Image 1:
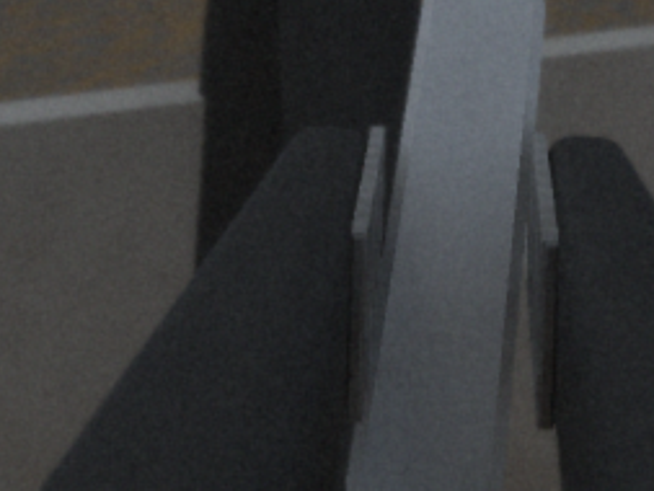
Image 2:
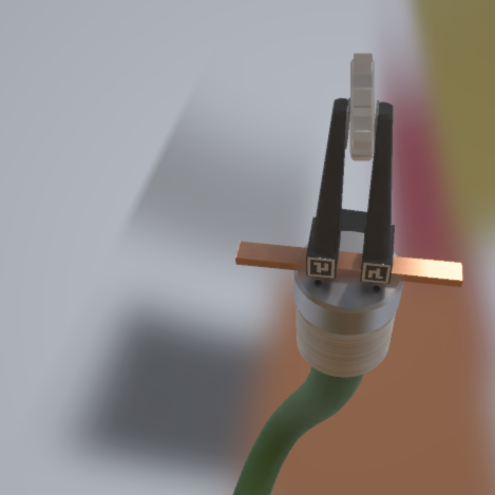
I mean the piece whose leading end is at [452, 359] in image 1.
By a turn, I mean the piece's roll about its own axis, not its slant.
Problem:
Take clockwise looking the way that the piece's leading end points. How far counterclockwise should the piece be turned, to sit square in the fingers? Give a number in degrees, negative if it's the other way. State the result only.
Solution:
+6

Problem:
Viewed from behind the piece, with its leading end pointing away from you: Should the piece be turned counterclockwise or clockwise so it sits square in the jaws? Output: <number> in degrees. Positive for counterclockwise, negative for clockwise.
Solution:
+6

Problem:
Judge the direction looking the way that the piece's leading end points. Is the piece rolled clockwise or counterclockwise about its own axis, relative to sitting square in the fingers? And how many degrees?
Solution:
clockwise, 6°
